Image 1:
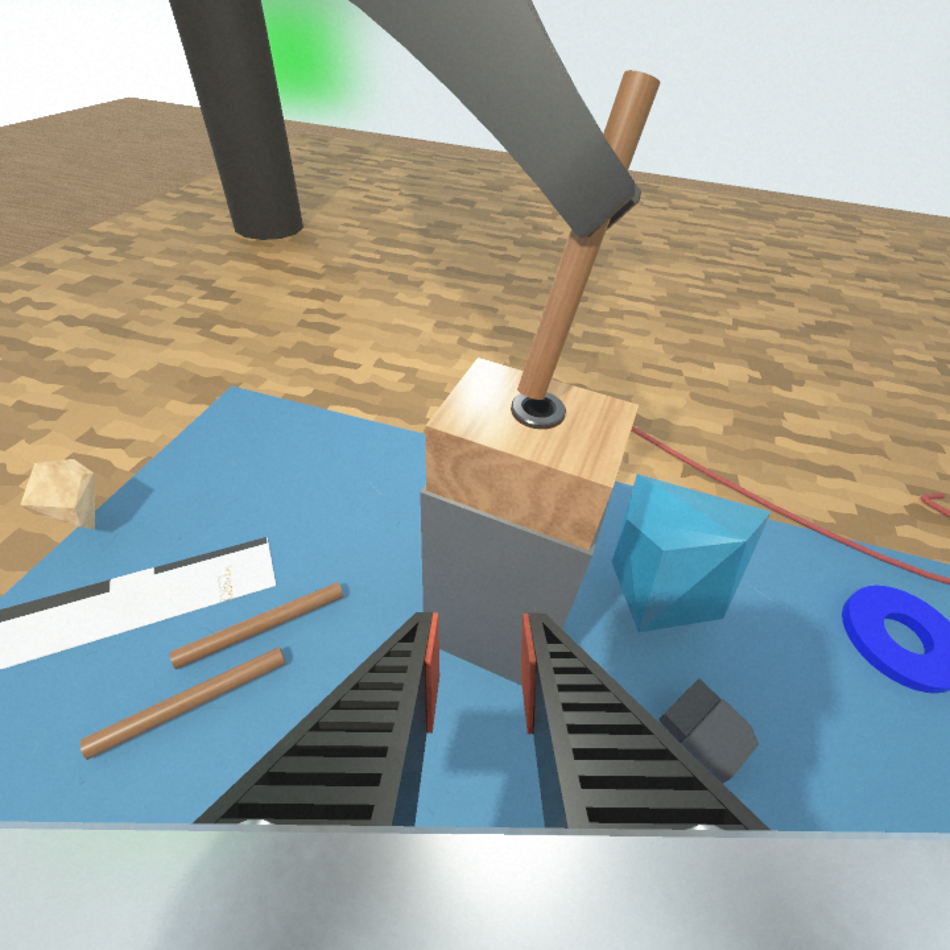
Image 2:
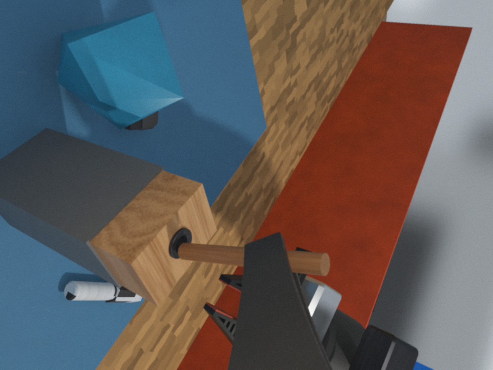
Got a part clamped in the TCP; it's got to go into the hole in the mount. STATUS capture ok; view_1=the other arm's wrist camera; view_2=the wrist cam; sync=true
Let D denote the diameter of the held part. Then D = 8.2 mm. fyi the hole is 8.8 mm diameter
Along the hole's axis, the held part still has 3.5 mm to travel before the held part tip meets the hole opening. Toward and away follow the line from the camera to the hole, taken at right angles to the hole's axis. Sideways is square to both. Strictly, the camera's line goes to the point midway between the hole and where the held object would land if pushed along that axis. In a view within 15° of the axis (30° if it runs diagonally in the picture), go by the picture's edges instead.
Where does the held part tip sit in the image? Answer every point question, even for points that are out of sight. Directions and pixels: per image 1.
(530, 393)
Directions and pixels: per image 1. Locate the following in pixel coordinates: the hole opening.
(538, 406)
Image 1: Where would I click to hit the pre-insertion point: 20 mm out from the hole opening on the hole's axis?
(550, 345)
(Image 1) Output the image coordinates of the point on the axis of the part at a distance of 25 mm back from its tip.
(561, 305)
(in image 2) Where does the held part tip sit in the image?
(184, 251)
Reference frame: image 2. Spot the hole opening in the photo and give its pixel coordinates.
(182, 244)
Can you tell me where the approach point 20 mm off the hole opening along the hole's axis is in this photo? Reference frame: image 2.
(215, 258)
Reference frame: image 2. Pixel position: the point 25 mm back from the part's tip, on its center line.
(223, 254)
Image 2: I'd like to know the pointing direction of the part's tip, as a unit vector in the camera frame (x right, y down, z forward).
[-0.79, 0.05, 0.61]
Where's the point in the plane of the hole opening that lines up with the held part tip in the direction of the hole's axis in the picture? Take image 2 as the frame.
(178, 248)
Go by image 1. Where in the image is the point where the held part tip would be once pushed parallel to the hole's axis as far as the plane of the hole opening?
(529, 403)
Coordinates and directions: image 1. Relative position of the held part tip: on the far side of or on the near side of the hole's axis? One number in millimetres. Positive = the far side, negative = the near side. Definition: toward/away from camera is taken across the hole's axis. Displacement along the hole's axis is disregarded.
0.6
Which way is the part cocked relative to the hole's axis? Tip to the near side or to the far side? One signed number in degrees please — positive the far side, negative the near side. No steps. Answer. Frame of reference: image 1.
-19
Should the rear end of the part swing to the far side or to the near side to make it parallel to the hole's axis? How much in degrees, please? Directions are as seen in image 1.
Near side, 19 degrees
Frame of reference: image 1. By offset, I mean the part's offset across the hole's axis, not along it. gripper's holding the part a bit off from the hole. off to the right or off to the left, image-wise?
to the left
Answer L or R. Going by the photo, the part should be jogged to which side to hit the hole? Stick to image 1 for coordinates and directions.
R
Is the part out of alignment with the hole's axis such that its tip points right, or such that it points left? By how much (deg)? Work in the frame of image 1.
Left, 9 degrees
